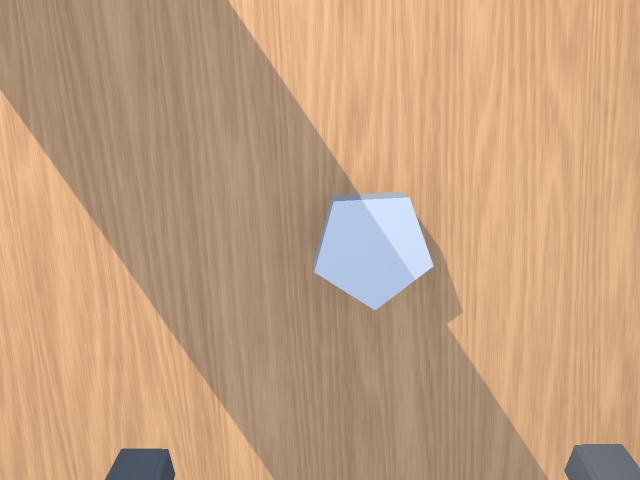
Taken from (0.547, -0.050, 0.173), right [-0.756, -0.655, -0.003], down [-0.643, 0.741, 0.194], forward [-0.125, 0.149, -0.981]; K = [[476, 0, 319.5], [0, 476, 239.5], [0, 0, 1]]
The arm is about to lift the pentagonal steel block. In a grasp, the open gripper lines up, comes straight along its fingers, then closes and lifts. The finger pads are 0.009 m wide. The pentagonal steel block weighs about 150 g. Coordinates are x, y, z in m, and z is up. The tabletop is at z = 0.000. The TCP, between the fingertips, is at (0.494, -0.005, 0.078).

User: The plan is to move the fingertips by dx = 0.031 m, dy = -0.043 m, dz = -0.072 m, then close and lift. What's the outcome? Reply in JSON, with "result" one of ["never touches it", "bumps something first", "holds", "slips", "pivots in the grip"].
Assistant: {"result": "holds"}

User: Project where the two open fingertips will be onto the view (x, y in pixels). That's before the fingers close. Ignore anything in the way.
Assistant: (240, 193) and (492, 190)

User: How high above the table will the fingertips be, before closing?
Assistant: 0.006 m

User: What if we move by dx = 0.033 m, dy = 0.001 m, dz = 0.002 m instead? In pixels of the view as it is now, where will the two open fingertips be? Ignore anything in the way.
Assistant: (42, 379) and (461, 374)

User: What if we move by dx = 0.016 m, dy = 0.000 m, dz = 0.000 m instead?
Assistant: (114, 418) and (518, 414)

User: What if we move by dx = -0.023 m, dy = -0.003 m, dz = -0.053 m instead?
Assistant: (280, 392) and (541, 389)

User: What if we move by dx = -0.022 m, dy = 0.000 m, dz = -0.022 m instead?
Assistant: (259, 455) and (582, 452)

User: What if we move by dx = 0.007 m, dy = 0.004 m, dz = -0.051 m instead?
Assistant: (196, 356) and (466, 353)

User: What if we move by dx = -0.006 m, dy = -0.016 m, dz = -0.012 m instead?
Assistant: (247, 398) and (610, 395)
